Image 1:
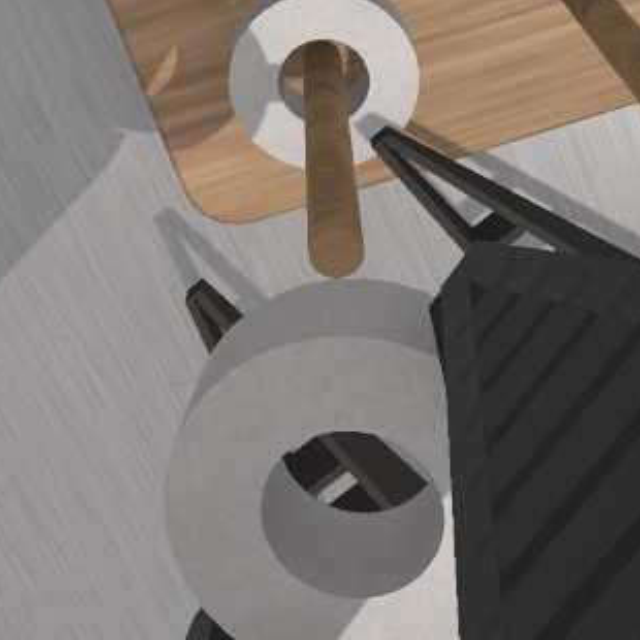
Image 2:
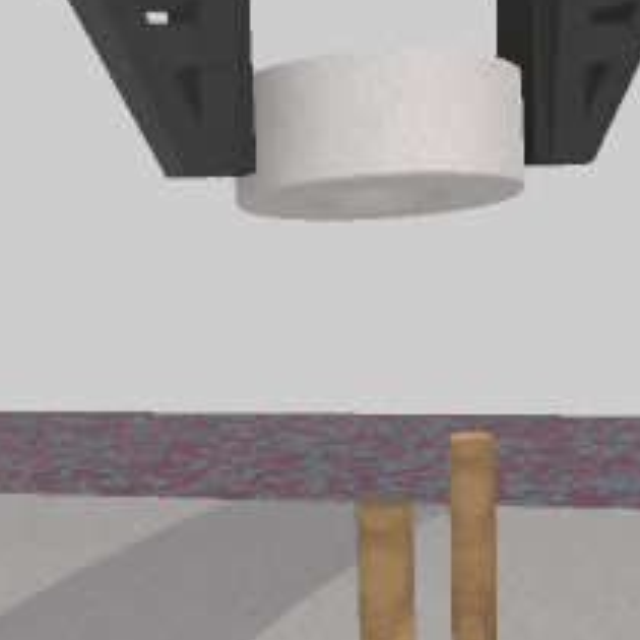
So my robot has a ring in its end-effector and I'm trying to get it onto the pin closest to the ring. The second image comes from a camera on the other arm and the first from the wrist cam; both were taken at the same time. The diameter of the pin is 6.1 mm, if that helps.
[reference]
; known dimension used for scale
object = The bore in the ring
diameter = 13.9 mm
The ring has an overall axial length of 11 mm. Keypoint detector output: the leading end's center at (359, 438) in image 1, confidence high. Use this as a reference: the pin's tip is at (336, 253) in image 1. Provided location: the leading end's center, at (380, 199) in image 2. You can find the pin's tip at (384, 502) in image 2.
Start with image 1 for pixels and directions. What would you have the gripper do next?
Tilt the ring's back end 6 degrees right and 7 degrees away from the camera, pivoting on its leading end. Then slide it straight on.
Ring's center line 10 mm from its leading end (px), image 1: (352, 506)
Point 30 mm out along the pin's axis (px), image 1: (348, 422)
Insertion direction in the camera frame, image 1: [0.01, -0.29, 0.96]
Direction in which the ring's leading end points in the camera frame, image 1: [0.12, -0.18, 0.98]
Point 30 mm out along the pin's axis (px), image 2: (377, 213)
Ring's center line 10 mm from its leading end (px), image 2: (375, 98)
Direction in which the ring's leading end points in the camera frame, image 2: [0.05, 1.00, 0.07]
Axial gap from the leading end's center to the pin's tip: 31.4 mm
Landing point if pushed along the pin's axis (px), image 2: (387, 504)
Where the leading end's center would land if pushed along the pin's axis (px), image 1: (344, 258)
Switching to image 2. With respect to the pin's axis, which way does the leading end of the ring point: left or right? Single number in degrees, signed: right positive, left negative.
1
